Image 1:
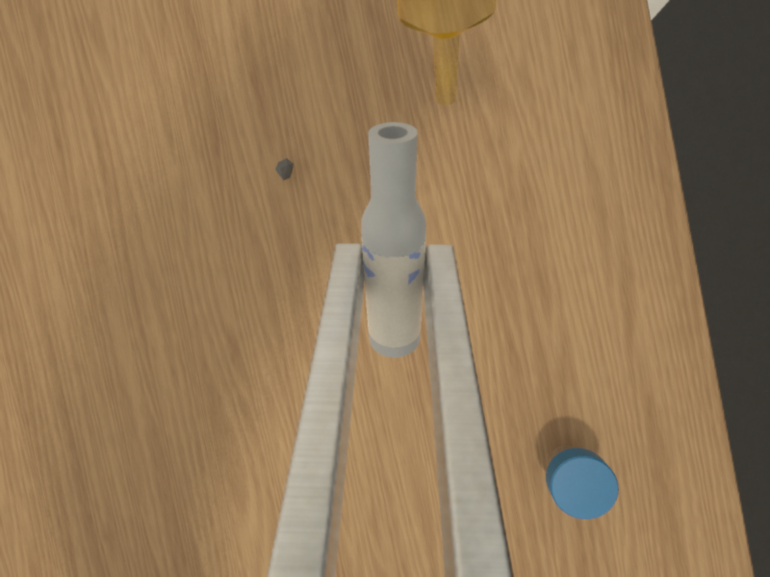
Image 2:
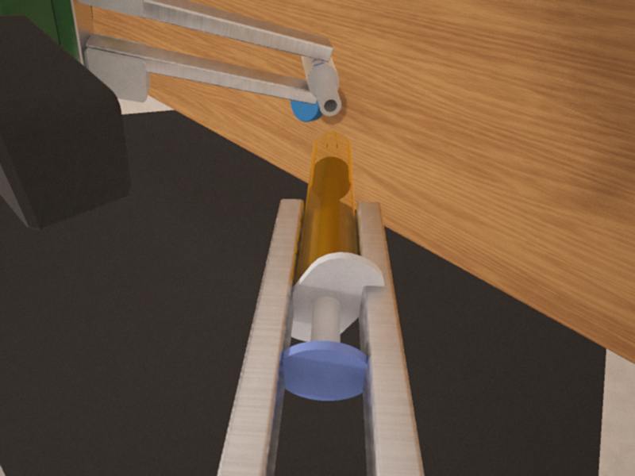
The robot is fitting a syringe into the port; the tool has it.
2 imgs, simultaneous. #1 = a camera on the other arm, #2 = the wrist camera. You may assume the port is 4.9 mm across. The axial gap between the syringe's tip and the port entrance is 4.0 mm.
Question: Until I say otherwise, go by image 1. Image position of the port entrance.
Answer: [392, 132]

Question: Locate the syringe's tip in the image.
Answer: [446, 99]

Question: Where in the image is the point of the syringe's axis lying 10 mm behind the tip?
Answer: [446, 35]

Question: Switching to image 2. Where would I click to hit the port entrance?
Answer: [330, 105]

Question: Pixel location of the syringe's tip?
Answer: [332, 133]

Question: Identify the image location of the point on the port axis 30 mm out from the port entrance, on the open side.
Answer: [344, 152]

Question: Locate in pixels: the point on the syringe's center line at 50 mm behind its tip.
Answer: [329, 210]

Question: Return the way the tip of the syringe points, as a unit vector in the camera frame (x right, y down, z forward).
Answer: [0.05, -0.63, 0.78]

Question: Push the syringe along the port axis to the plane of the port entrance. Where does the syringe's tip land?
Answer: [331, 128]

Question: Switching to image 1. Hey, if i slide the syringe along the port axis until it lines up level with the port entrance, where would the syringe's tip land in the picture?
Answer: [444, 123]

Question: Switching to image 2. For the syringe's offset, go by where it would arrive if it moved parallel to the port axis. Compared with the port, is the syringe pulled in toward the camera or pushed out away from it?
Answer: Pushed out

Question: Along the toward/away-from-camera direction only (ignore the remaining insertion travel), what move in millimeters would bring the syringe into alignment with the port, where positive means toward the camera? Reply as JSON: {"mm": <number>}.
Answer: {"mm": 9}

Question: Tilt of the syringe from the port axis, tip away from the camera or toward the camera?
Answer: away
